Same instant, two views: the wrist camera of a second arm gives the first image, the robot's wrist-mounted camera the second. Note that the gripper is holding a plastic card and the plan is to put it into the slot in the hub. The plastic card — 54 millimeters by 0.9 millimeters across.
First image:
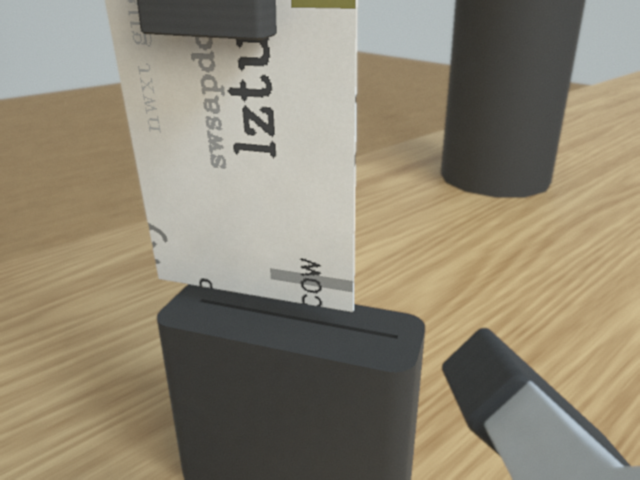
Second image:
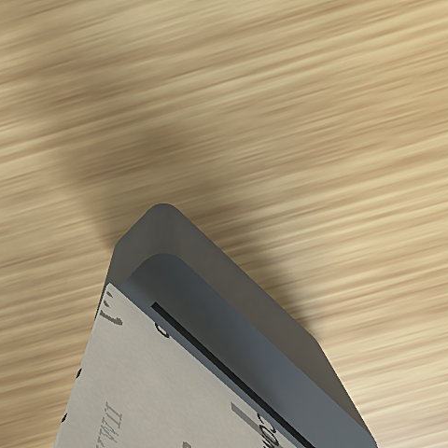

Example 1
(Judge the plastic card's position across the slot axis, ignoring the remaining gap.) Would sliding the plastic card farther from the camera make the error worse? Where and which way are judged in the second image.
No
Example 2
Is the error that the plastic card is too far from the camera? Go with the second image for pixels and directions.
No
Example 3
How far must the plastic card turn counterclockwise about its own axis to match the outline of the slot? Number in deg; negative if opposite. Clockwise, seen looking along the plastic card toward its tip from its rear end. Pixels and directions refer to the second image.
-1
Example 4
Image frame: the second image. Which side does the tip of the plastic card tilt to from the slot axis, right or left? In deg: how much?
Right, 2°
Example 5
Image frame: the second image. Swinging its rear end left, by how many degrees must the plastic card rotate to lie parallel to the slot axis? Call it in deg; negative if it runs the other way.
-2
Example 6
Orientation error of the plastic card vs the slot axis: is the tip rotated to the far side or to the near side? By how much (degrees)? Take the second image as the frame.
Near side, 2°
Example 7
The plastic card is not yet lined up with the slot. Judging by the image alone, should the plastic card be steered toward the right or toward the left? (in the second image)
Toward the right
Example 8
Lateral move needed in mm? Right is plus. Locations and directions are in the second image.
7.1 mm
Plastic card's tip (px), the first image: (251, 294)
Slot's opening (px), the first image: (293, 317)
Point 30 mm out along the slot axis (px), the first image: (289, 211)
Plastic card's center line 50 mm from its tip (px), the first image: (232, 101)
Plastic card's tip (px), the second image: (206, 370)
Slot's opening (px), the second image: (245, 388)
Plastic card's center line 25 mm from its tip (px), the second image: (210, 436)
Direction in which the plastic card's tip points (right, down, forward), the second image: [0.05, -0.24, 0.97]
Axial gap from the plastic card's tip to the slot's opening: 5.9 mm
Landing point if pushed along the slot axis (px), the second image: (205, 359)
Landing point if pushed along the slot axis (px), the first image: (253, 313)
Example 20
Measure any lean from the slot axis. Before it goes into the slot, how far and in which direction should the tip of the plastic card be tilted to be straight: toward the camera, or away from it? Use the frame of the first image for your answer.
3° toward the camera
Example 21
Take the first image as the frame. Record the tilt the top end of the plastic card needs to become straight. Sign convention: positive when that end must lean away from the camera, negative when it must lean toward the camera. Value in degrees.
3°
